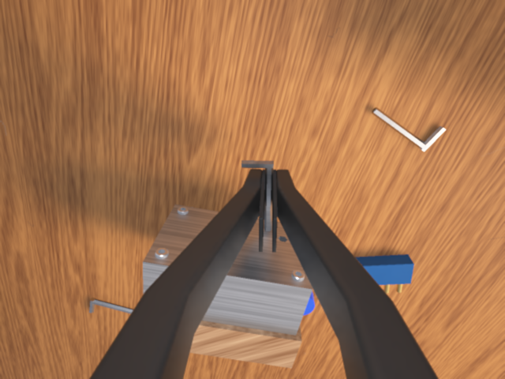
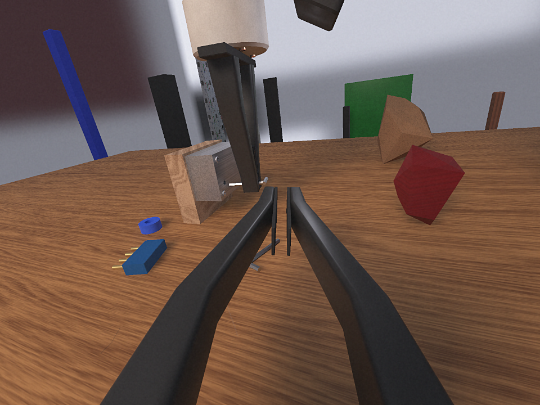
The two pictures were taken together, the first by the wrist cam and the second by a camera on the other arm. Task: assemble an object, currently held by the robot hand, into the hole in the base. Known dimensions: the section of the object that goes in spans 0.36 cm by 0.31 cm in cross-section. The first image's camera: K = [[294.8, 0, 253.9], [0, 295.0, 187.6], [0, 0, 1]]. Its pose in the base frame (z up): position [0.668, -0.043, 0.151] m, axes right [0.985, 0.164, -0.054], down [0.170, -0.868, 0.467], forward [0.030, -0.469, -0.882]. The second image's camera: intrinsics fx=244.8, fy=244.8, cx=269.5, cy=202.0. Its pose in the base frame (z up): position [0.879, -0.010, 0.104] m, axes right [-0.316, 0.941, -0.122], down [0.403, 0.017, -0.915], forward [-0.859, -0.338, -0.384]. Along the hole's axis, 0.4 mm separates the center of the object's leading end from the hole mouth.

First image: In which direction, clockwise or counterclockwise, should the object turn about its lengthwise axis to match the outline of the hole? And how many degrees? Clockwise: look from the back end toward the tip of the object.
Unclear from this view: somewhere between 19° clockwise and 32° counterclockwise. A closer look or another angle would help.
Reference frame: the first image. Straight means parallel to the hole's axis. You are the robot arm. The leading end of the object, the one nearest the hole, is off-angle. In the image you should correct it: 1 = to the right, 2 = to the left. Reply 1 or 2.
2
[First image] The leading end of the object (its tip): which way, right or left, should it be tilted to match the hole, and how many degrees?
Left, 10°
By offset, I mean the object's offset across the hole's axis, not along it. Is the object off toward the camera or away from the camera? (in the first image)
away from the camera
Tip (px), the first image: [267, 229]
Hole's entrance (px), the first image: [282, 239]
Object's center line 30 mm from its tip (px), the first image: [269, 173]
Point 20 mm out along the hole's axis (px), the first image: [292, 203]
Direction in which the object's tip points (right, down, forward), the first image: [0.00, 0.88, 0.47]
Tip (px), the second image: [229, 184]
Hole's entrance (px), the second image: [224, 182]
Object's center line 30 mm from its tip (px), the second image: [259, 182]
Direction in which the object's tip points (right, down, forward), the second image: [-0.98, 0.05, 0.19]
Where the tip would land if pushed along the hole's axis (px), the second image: [229, 184]
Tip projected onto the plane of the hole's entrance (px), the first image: [267, 230]
